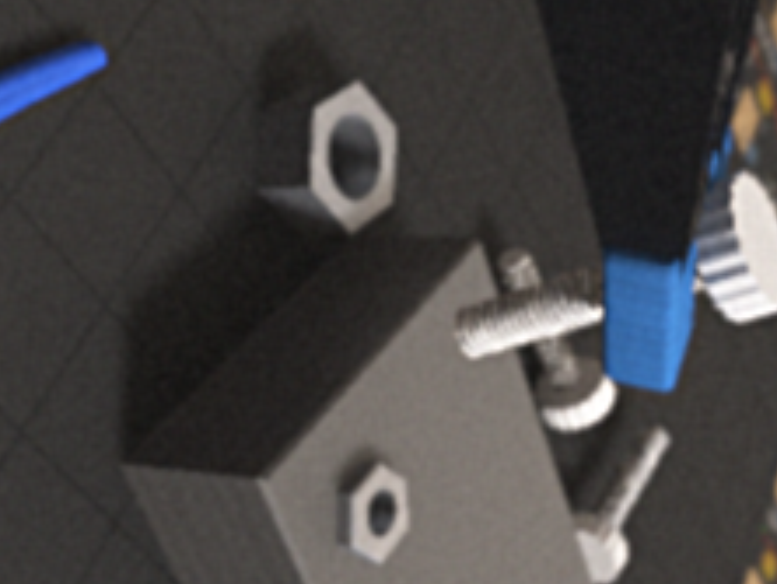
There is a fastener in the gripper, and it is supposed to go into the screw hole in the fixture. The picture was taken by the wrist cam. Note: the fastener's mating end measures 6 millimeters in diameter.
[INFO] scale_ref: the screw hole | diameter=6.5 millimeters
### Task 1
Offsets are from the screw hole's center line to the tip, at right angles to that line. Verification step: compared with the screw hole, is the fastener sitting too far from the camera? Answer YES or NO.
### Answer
NO

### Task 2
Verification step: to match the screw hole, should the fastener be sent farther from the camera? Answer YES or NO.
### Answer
YES

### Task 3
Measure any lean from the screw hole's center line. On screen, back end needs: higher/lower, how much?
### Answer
Lower, 17.2°

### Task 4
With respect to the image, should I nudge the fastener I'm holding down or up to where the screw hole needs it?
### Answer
down

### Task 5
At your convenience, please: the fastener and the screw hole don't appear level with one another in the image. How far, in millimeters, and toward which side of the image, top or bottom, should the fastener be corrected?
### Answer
Toward the bottom, 23 mm

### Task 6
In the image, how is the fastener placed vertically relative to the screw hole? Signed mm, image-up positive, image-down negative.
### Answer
+23 mm
